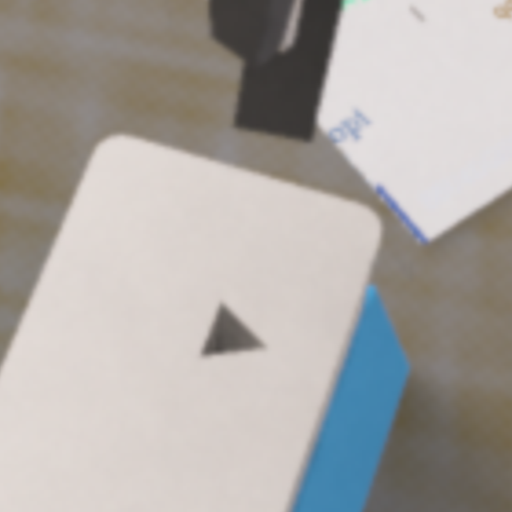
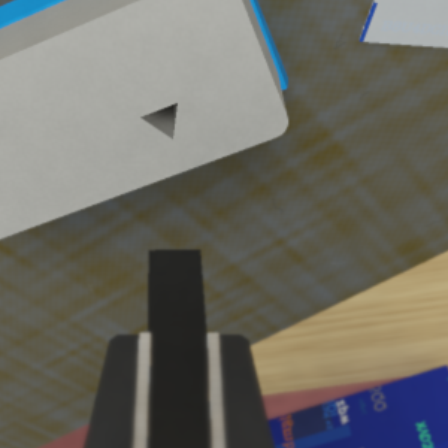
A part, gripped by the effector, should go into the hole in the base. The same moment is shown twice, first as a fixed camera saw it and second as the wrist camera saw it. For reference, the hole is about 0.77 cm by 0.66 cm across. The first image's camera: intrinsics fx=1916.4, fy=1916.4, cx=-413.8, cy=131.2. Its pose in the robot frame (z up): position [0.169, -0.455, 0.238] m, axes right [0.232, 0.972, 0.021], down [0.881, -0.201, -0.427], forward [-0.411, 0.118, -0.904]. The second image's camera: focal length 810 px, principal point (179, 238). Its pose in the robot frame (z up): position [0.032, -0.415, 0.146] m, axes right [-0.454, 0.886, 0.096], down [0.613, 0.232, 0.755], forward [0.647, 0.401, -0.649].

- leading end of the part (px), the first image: (276, 117)
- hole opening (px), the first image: (229, 335)
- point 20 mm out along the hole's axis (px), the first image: (240, 252)
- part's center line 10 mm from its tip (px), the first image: (288, 57)
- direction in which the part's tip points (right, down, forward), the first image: [0.19, 0.54, 0.82]
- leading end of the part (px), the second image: (174, 261)
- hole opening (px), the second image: (163, 120)
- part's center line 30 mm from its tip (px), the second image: (179, 424)
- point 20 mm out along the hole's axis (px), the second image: (160, 175)
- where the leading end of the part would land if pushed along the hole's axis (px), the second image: (178, 120)
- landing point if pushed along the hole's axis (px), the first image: (245, 319)

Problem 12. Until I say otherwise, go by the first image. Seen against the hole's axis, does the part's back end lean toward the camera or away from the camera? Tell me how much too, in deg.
away, 1°

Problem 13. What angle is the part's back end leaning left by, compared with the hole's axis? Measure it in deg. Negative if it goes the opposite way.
-1

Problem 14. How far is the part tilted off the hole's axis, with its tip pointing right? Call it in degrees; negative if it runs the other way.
-1

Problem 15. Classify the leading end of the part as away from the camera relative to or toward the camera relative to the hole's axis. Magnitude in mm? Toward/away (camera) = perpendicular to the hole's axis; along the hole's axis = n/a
away, 2.2 mm

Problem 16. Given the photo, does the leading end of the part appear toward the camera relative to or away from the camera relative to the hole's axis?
away

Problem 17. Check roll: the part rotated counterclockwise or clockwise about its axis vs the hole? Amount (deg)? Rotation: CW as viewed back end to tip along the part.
clockwise, 23°

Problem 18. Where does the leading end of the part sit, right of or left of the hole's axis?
right

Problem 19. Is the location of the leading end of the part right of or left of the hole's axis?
right
